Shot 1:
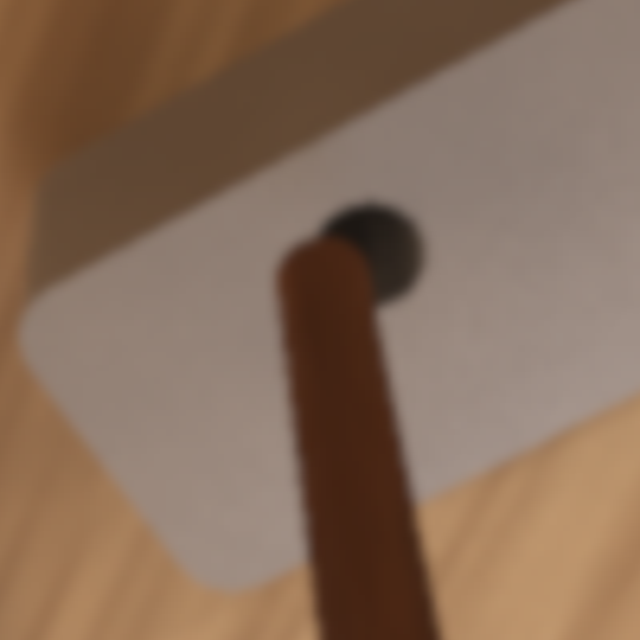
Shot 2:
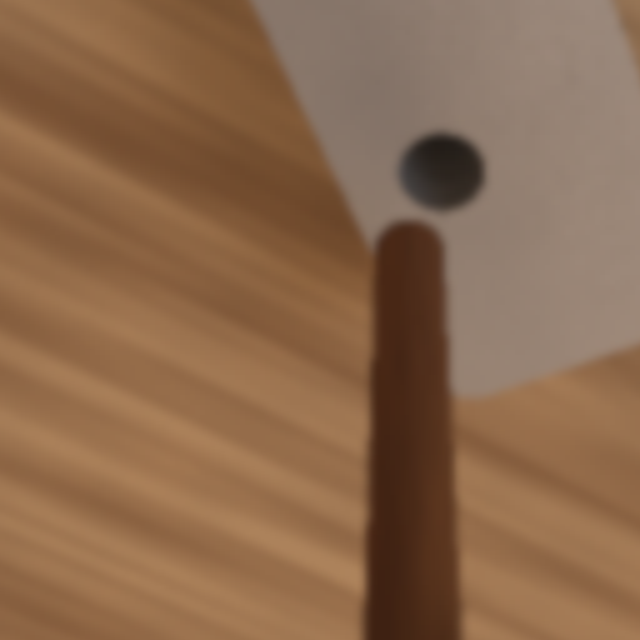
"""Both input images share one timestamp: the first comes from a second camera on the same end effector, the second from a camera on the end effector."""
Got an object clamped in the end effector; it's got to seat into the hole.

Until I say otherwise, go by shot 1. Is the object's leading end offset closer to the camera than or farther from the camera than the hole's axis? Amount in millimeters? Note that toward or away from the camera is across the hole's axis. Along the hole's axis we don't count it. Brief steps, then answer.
Shot 1: tip at (321, 274), hole at (368, 256)
Shot 2: tip at (409, 245), hole at (441, 172)
Let g be the gap along the axis, d the offset away from shot 1's camera, and s the offset to the right in shot 1
s ≈ -3.5 mm
In shot 1 it looks 0.5 mm out along the axis: 0.44 g + 0.9 d + 0.02 s = 0.5
In shot 2 it looks -3.4 mm across the axis (right is positive): 1.0 d + 0.01 s = -3.4
Solving: g = 8.2 mm, d = -3.4 mm
=> 3.4 mm closer
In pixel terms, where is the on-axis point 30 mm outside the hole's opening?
(411, 469)
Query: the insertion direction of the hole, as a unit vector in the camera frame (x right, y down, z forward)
[-0.12, -0.59, 0.80]
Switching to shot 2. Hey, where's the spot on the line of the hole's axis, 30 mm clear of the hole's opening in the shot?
(449, 334)
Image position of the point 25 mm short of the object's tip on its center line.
(410, 393)
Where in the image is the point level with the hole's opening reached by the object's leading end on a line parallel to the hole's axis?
(409, 206)
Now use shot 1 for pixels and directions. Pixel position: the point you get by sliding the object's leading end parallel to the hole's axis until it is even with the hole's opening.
(313, 224)
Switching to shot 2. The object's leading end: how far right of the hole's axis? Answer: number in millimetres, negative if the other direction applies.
-3.3
